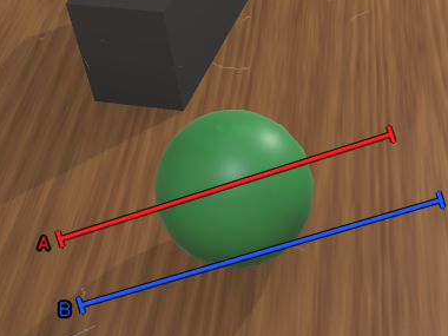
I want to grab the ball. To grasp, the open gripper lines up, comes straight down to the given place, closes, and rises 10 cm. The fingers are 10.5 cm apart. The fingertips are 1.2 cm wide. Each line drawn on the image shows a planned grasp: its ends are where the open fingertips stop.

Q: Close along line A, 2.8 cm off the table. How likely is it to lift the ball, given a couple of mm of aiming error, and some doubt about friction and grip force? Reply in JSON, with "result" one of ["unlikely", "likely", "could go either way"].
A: {"result": "likely"}
